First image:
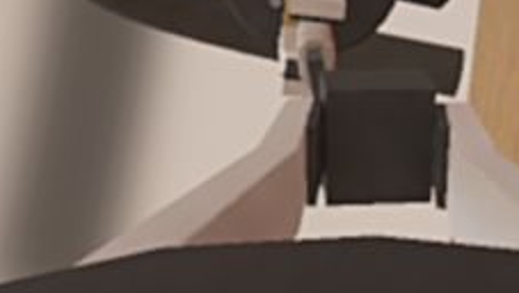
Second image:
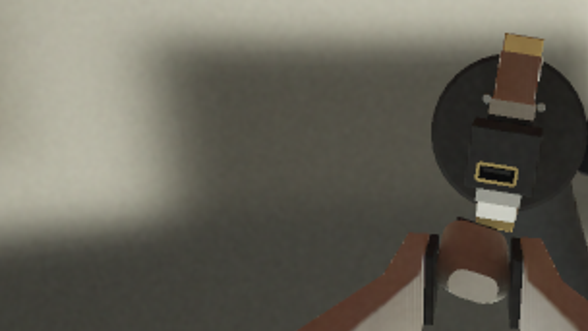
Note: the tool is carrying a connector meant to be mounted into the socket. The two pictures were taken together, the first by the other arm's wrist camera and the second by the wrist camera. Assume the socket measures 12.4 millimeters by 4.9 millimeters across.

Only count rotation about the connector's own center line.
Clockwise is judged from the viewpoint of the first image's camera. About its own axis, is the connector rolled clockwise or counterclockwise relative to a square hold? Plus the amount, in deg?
16° counterclockwise
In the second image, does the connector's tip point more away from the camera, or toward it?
away
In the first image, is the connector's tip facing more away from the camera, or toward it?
toward
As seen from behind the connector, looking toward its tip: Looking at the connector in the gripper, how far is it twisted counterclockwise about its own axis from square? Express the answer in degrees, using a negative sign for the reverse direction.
-16
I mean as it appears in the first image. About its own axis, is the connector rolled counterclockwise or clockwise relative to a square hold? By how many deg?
16° counterclockwise
